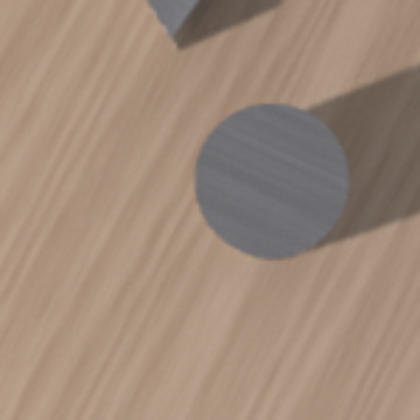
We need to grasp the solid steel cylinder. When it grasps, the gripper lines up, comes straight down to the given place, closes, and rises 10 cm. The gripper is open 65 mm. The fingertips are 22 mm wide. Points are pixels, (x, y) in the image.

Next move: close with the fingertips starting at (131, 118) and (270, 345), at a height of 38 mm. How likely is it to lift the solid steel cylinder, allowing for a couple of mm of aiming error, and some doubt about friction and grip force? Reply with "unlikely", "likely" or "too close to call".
unlikely
